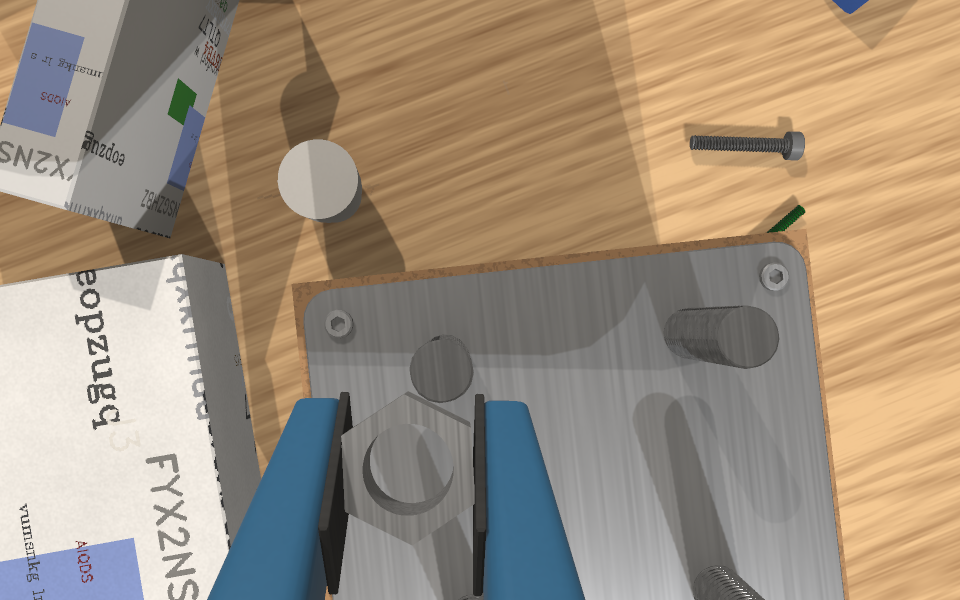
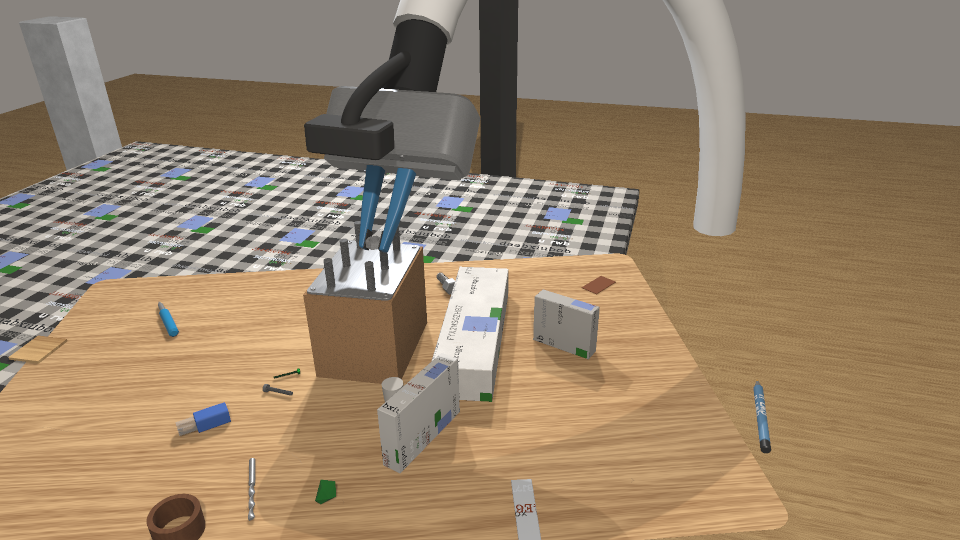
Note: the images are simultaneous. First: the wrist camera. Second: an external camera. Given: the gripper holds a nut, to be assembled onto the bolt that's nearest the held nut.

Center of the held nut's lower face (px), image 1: x=412, y=460
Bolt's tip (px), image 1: x=441, y=371
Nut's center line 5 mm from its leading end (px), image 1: x=409, y=467
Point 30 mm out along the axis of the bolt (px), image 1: x=434, y=393
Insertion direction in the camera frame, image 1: [-0.03, 0.02, 1.00]
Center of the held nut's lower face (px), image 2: x=374, y=246
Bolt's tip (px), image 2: x=368, y=263
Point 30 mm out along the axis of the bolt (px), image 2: x=365, y=232
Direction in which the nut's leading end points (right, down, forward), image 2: [0.02, 0.86, 0.51]
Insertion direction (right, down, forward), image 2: [0.01, 0.88, 0.48]
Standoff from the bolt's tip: 12.6 mm
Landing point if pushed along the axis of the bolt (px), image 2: x=375, y=258
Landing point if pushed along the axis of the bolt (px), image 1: x=417, y=442
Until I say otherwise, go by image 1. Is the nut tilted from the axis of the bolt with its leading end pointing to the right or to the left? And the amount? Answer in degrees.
0 degrees
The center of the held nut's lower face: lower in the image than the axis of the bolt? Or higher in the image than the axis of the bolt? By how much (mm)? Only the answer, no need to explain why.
Lower, 8.7 mm
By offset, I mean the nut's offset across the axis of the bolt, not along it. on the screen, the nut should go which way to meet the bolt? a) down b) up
b
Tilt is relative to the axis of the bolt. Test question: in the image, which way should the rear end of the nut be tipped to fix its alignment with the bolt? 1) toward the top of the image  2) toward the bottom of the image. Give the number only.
2
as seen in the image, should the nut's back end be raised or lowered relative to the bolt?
it should be lowered.
